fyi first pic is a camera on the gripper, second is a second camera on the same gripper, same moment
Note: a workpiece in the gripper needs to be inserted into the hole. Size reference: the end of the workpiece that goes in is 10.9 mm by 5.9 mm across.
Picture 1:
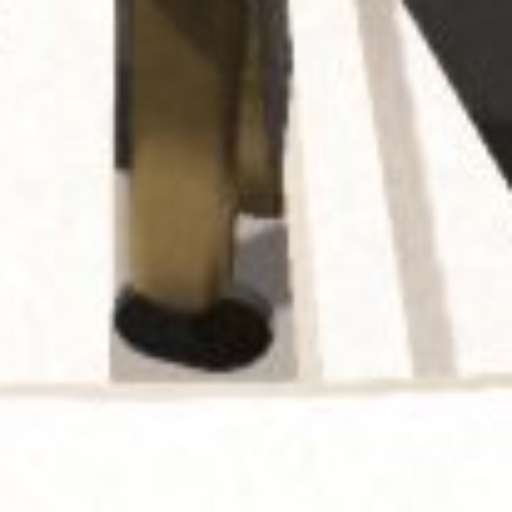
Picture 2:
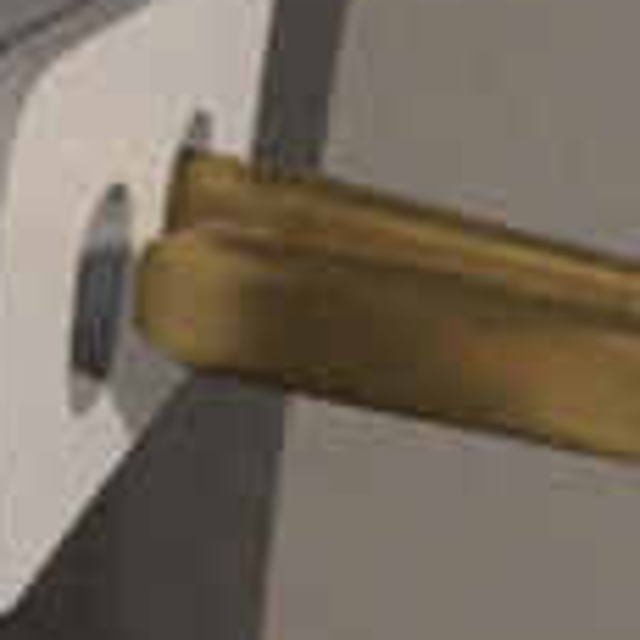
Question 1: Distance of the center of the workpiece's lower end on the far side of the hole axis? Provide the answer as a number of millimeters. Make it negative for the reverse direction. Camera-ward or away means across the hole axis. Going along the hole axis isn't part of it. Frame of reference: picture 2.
-0.6
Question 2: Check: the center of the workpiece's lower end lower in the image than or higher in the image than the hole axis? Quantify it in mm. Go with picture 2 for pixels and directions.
1.7 mm higher
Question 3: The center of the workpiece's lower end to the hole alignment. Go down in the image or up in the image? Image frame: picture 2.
Down
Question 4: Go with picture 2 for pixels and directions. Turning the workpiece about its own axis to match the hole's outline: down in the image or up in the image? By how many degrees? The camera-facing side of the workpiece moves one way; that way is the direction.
0°
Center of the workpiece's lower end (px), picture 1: (178, 297)
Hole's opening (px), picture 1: (194, 318)
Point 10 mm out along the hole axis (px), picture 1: (197, 262)
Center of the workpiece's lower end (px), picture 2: (142, 284)
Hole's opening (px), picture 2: (99, 299)
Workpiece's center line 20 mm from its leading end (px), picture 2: (418, 343)
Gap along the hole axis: 3.1 mm
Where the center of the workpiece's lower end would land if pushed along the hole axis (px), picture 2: (102, 275)
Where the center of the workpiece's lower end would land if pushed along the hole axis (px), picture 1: (178, 314)
